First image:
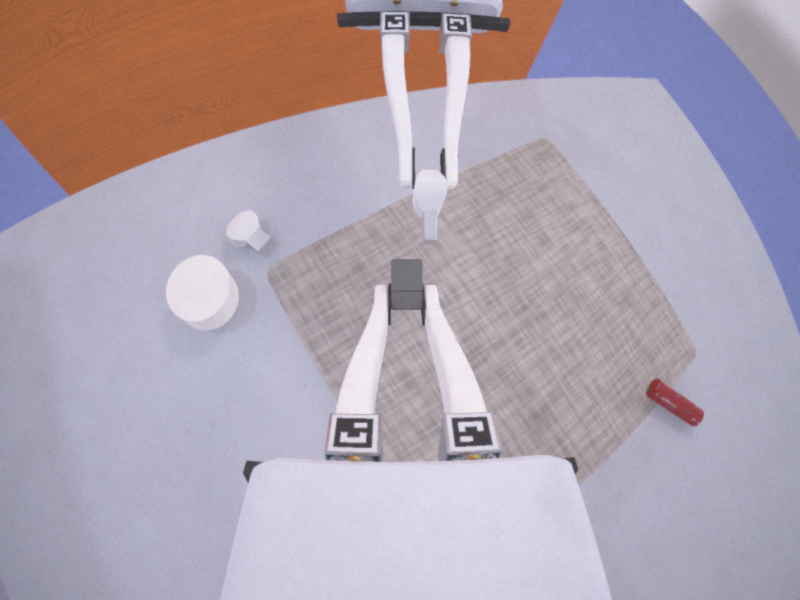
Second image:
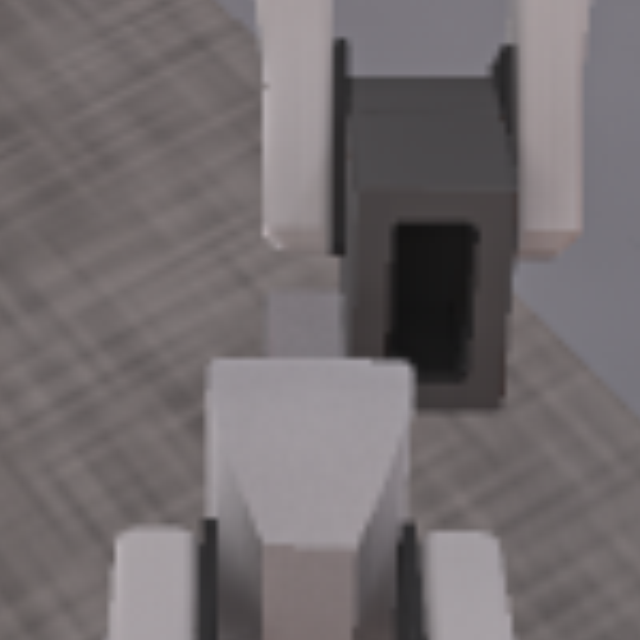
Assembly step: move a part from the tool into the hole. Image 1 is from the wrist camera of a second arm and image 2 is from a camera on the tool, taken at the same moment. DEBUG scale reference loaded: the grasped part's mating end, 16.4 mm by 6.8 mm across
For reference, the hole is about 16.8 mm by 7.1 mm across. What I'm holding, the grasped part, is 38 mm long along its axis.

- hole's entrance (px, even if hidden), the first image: [405, 261]
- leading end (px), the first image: [429, 242]
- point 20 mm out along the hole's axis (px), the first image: [405, 224]
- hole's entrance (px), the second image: [430, 303]
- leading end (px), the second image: [301, 363]
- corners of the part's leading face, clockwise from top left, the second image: [268, 290], [339, 291], [334, 434], [266, 433]
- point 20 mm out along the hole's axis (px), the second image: [443, 415]
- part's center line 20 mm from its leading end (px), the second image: [305, 485]
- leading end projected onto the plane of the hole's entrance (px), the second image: [300, 305]
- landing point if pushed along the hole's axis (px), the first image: [429, 262]
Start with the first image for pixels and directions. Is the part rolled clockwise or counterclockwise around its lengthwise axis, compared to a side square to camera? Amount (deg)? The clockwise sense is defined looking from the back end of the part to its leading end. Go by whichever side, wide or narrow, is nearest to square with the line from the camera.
5 deg counterclockwise
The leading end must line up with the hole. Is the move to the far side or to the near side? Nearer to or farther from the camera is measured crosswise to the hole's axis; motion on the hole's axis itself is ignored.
near side
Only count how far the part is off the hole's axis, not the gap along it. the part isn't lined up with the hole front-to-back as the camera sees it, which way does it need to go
forward, toward the camera
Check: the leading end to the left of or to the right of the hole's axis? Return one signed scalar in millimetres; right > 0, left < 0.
12.5
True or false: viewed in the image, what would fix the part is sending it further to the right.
False
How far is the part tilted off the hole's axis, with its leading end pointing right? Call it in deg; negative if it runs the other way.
0
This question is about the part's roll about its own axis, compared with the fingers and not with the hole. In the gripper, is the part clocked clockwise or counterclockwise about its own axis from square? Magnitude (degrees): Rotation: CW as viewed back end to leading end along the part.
0 deg
